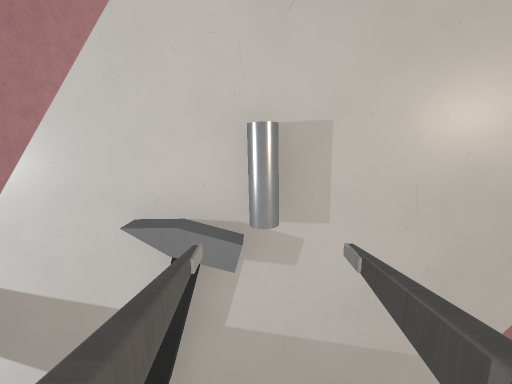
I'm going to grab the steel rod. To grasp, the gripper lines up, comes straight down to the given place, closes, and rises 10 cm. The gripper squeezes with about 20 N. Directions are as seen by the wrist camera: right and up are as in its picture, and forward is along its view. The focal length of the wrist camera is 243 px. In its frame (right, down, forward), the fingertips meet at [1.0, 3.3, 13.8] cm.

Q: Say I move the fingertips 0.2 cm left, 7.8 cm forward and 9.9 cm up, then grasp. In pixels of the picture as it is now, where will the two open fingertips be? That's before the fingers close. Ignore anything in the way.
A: [219, 117] and [309, 117]

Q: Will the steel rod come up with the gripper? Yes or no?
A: No
